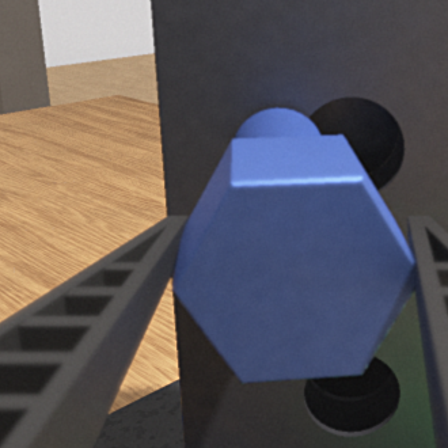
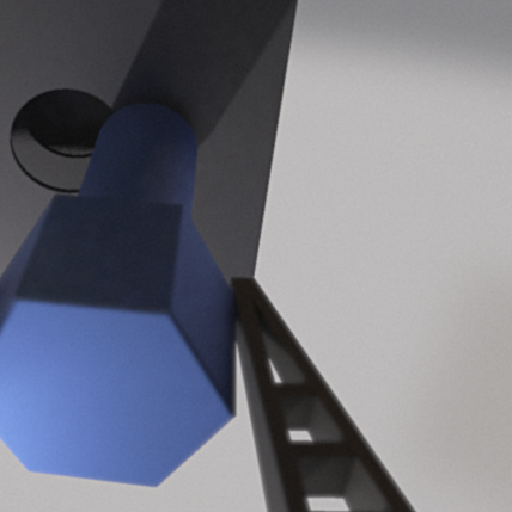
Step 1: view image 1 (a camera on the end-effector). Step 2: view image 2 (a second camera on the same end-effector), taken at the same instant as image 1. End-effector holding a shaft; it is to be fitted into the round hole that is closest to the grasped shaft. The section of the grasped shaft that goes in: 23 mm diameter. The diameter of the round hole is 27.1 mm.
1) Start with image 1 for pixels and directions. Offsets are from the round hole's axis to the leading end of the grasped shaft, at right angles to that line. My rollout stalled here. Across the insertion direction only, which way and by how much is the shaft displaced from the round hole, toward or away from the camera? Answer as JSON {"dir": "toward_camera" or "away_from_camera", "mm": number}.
{"dir": "away_from_camera", "mm": 1.3}
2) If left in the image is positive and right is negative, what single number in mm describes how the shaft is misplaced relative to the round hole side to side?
+18.3 mm
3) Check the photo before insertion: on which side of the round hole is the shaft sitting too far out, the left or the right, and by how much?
The left, 18.3 mm
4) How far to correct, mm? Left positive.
-18.3 mm
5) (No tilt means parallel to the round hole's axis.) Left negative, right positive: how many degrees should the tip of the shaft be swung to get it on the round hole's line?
6°
